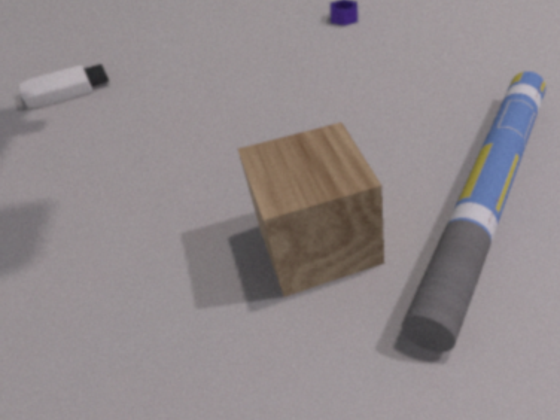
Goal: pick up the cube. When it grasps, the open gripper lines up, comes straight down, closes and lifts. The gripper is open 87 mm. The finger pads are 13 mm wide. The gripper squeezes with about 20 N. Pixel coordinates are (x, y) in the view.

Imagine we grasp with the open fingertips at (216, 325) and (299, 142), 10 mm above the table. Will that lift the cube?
No.
